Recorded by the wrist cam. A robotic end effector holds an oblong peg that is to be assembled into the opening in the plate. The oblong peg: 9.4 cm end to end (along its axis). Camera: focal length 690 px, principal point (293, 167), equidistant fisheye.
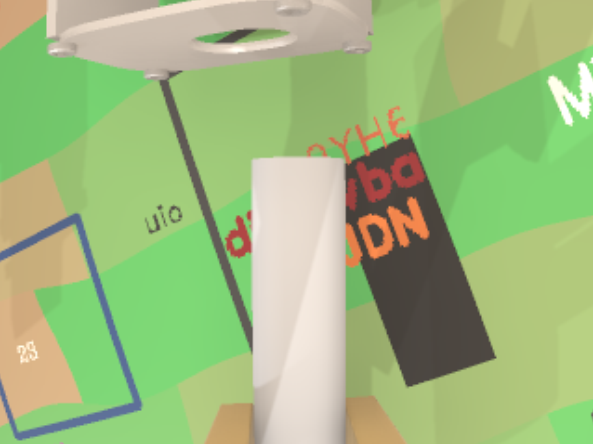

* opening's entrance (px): (241, 41)
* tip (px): (298, 160)
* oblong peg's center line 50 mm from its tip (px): (299, 383)
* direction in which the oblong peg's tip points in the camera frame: [-0.01, -1.00, 0.08]
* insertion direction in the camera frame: [-0.03, -1.00, 0.06]
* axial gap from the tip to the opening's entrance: 27 mm
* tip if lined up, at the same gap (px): (245, 161)
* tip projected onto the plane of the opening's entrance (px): (294, 39)

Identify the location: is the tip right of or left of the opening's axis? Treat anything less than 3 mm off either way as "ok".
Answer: right

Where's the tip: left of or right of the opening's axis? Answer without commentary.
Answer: right

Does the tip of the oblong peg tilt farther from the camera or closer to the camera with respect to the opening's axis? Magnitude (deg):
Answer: farther, 1 deg

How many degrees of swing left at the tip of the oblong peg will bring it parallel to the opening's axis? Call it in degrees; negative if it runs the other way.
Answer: 2

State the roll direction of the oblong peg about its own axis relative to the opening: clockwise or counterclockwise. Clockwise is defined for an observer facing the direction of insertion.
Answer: clockwise
